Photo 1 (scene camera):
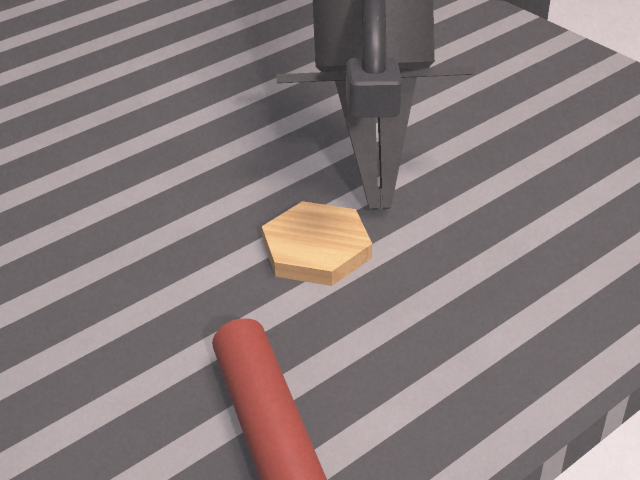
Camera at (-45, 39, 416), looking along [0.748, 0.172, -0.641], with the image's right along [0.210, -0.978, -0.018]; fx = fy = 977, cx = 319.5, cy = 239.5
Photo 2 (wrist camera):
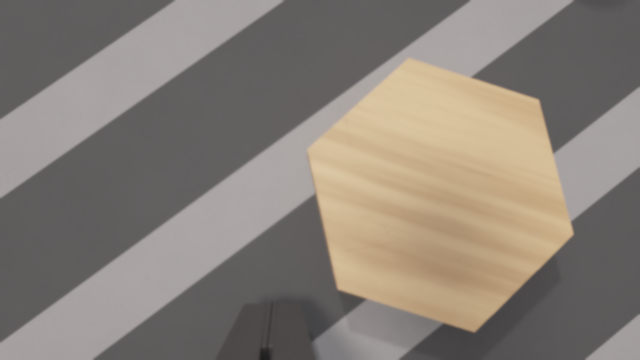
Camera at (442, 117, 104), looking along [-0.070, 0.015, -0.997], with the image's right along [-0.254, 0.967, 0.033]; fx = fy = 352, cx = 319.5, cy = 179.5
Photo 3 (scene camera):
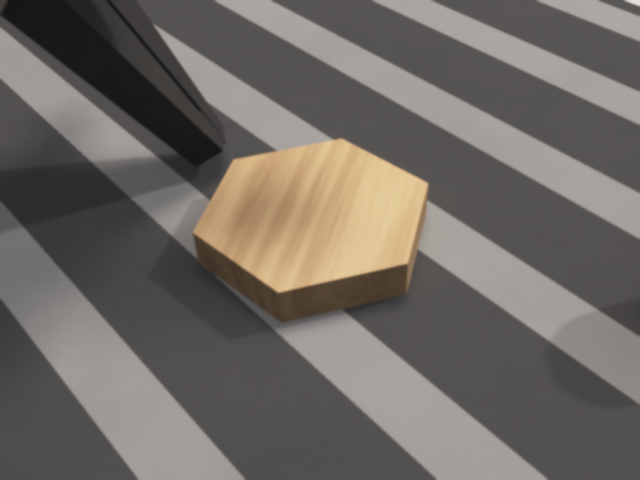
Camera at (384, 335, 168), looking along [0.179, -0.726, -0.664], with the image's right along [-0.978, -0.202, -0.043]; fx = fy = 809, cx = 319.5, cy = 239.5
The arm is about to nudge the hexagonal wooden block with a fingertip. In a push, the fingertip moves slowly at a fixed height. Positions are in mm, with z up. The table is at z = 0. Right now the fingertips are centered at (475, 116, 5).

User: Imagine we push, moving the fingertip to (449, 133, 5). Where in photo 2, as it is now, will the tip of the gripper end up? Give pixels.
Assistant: (358, 239)

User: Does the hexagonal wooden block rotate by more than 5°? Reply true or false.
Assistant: false

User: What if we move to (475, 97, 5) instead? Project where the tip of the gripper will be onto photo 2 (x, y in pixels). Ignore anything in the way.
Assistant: (207, 298)

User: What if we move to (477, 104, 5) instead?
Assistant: (229, 312)
